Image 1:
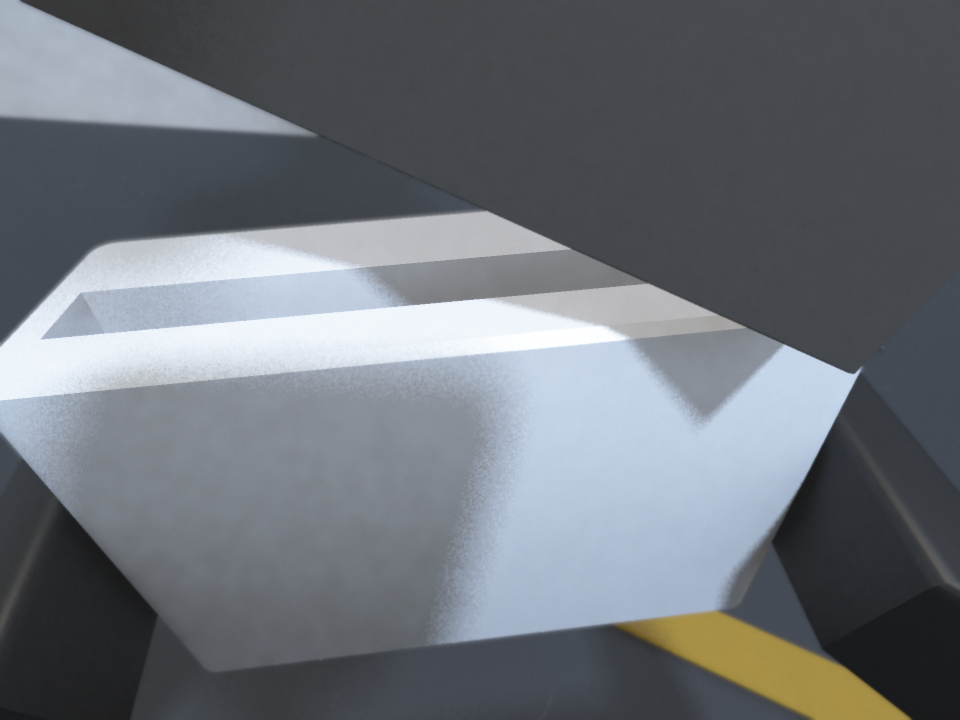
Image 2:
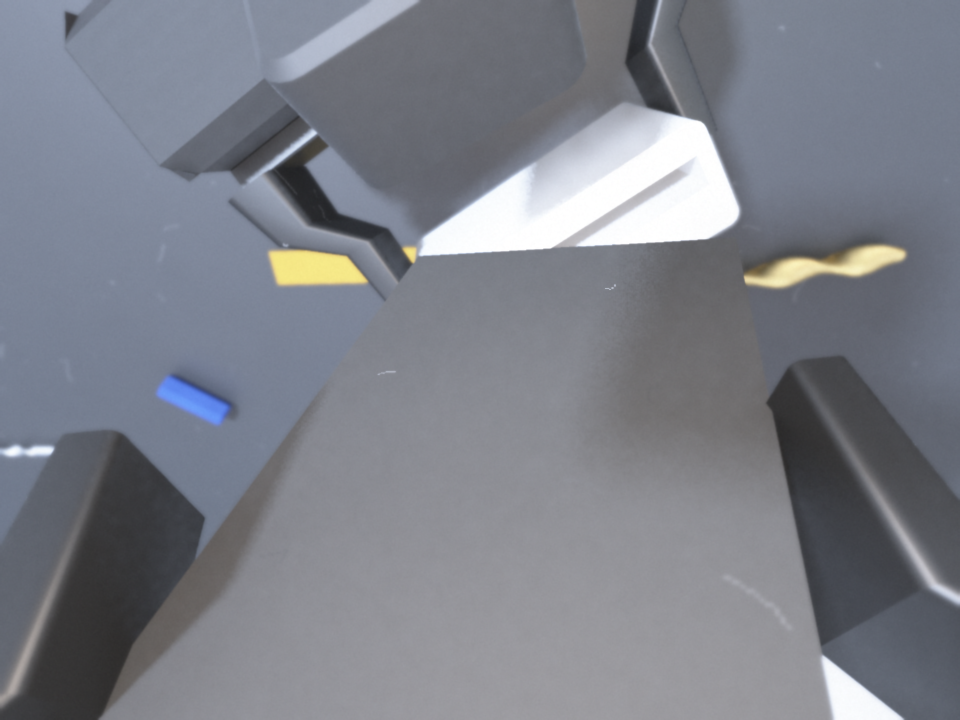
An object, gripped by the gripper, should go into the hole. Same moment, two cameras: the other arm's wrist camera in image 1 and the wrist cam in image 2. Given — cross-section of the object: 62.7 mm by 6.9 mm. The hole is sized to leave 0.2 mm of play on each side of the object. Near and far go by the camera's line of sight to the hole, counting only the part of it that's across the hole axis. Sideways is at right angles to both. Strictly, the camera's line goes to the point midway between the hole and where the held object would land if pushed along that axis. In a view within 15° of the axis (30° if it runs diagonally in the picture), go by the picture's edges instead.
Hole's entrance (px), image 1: (420, 282)
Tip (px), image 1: (436, 168)
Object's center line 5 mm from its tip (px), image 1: (455, 98)
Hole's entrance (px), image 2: (572, 252)
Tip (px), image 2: (564, 262)
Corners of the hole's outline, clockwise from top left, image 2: (446, 313), (697, 154), (710, 185), (463, 337)
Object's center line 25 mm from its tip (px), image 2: (543, 332)
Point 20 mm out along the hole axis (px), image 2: (593, 285)
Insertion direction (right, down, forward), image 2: [-0.06, -0.49, 0.87]
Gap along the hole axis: 11.5 mm
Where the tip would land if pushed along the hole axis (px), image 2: (554, 244)
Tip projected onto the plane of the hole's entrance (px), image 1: (448, 302)
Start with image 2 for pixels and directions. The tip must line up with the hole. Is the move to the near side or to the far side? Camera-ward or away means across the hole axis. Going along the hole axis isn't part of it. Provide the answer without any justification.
Far side
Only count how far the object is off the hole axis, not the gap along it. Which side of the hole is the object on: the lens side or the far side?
the lens side
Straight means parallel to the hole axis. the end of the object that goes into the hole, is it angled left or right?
right
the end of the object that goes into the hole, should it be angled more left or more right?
left
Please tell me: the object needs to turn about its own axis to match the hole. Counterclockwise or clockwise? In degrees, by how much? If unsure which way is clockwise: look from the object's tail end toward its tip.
Counterclockwise, 23 degrees
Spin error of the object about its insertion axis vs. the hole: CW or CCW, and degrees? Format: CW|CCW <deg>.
CW 23
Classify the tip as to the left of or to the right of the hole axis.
Left
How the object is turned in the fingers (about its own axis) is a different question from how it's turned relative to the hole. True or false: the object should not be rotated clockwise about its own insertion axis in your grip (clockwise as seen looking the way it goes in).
False
